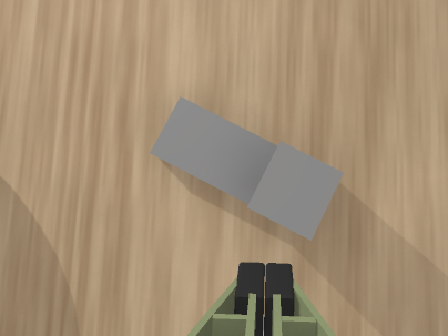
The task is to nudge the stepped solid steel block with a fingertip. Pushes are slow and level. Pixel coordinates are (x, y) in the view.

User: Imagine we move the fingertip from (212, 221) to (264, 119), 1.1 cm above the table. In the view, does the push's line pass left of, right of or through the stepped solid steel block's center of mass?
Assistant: Left of it

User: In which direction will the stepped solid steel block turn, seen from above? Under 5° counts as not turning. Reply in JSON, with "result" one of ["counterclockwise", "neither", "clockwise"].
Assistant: {"result": "clockwise"}
